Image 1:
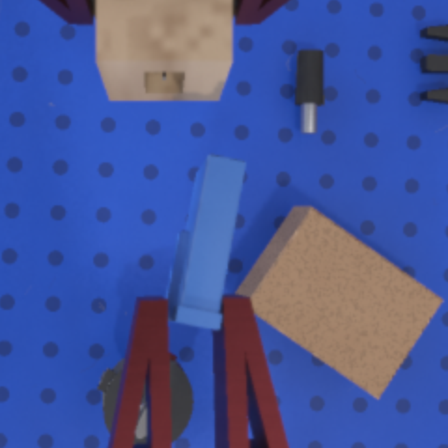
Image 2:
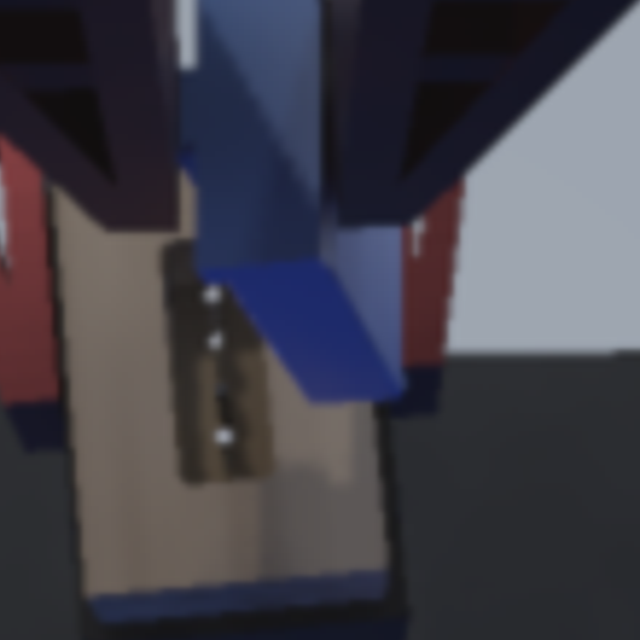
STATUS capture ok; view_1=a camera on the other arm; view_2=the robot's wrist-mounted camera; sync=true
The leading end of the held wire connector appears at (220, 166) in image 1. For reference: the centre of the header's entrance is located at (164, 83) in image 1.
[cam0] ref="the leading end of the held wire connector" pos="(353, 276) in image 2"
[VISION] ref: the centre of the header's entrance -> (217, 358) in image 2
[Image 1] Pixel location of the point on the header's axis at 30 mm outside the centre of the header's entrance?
(164, 283)
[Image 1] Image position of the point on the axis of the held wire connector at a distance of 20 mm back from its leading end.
(195, 299)
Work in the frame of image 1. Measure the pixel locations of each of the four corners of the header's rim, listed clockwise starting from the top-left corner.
(143, 71), (185, 71), (182, 93), (145, 93)
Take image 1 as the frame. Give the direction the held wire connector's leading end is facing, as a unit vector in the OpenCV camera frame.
[0.19, -0.96, 0.19]
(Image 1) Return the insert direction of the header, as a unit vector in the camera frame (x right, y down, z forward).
[0.00, -0.99, 0.10]
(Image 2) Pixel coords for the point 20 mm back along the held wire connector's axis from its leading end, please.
(274, 130)
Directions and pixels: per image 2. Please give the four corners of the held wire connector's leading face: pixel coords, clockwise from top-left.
(304, 156), (399, 146), (404, 400), (306, 407)
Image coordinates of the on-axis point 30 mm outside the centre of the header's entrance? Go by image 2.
(188, 199)
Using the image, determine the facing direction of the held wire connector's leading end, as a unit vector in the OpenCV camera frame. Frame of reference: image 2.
[0.24, 0.20, 0.95]
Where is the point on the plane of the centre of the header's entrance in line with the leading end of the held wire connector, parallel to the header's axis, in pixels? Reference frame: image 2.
(352, 337)
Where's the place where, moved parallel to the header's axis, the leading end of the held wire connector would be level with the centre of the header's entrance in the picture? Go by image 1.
(219, 82)
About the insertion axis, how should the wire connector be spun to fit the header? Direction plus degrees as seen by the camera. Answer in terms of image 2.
CCW 4.1°
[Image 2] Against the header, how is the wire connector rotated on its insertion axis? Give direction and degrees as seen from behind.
Clockwise 4.1°
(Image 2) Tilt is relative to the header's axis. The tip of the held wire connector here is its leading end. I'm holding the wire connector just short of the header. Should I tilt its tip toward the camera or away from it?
Away from the camera.
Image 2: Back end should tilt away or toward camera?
toward
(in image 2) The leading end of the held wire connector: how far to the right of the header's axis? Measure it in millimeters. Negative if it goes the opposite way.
8.3
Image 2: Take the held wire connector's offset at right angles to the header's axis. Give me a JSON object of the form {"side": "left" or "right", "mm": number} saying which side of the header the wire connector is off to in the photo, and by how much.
{"side": "right", "mm": 8.3}
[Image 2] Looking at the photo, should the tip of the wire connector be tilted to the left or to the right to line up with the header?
To the left.
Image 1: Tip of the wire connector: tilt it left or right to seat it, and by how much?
Left by 10.9°
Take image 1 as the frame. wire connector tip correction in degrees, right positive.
-10.9
